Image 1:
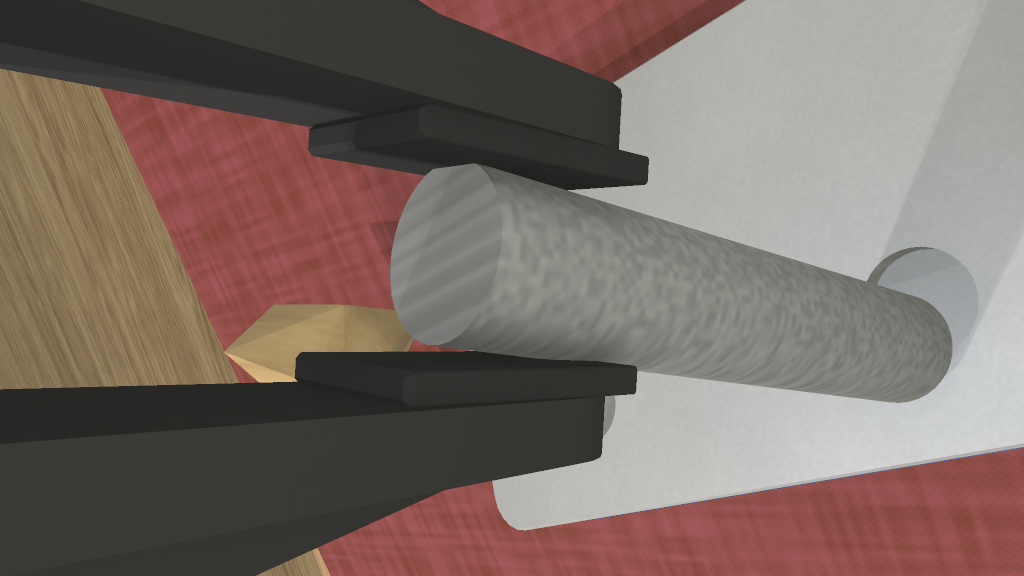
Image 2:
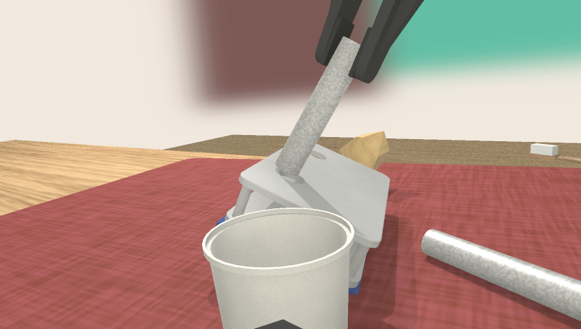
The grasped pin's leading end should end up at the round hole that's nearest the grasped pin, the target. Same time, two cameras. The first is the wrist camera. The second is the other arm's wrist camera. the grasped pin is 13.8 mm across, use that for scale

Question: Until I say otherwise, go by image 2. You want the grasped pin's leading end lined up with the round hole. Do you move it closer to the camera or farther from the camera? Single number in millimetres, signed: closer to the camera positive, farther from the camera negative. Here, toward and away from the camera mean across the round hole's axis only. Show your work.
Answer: Image 2: tip at (286, 168), round hole at (292, 176)
Image 1: tip at (895, 347), round hole at (917, 302)
Let g be the gap along the axis, d the offset away from image 2's camera, and s the offset to the right in image 2
s ≈ -4.2 mm
In image 2 it looks 3.1 mm out along the axis: 0.94 g + 0.35 d = 3.1
In image 1 it looks 2.0 mm out along the axis: 0.35 g + 0.79 d + 0.51 s = 2.0
Solving: g = 1.6 mm, d = 4.5 mm
Final answer: +4.5

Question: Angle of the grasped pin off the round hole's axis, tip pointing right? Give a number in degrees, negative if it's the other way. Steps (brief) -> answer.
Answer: Tip at (286, 168)
50 mm back along its center line: (334, 83)
If it were straight, that would be at (322, 77)
The difference has a component of 12.4 px right
At about 2.06 px/mm, that's 12.4 / 2.06 = 6.0 mm
Its back end leans asin(6.0 / 50) = 7° that way, so its tip points left
Final answer: -7
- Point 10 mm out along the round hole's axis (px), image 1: (885, 299)
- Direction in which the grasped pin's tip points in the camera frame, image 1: [0.76, 0.15, 0.64]
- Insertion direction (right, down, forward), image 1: [0.72, 0.05, 0.70]
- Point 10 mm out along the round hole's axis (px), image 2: (299, 159)
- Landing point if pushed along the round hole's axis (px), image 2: (285, 171)
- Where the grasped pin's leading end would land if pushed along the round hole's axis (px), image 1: (901, 347)
